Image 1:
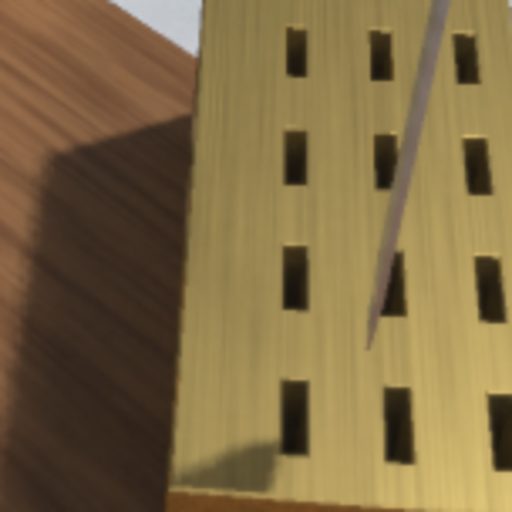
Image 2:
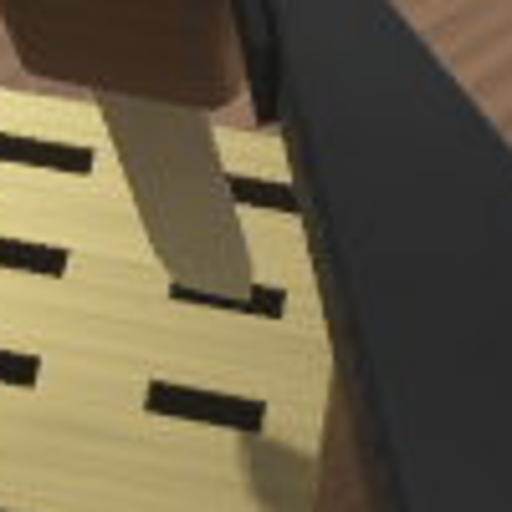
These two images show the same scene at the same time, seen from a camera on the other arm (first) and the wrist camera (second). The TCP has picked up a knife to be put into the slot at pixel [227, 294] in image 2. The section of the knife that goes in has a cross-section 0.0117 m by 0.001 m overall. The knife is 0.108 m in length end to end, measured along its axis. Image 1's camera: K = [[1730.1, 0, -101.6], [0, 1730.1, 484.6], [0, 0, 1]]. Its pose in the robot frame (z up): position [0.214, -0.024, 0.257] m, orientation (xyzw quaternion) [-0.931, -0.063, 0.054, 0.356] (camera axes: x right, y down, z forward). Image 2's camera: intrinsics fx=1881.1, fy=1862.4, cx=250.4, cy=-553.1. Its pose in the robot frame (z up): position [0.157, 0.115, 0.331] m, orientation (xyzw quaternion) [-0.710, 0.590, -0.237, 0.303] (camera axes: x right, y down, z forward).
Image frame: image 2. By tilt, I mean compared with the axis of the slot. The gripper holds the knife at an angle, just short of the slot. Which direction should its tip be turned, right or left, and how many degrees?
Left, 6 degrees

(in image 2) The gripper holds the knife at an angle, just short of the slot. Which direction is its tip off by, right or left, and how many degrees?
Right, 6 degrees

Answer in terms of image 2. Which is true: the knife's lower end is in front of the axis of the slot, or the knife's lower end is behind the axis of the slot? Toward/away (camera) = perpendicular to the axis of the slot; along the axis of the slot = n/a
in front

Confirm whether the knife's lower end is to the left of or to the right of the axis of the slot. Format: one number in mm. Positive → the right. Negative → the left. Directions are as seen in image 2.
-1

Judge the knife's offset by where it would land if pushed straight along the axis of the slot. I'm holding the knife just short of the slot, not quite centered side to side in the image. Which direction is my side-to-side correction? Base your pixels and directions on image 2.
Rightward.

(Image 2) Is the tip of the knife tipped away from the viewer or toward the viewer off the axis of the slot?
toward

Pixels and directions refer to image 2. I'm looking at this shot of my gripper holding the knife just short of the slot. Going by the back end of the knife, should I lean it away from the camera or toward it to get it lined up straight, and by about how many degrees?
Toward the camera, 4°
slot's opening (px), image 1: [398, 423]
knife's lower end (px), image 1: [369, 330]
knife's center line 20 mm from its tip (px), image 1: [399, 191]
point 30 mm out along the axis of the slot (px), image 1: [438, 247]
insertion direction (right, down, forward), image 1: [0.06, 0.67, 0.74]
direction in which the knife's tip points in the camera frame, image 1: [0.00, 0.75, 0.66]
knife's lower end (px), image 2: [214, 292]
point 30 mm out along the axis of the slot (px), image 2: [219, 192]
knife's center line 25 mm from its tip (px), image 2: [179, 190]
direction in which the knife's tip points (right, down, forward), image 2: [0.14, 0.74, 0.66]
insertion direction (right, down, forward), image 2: [0.02, 0.71, 0.70]
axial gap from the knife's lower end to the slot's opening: 16 mm
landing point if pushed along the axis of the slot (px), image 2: [219, 344]
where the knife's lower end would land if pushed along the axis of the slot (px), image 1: [351, 421]
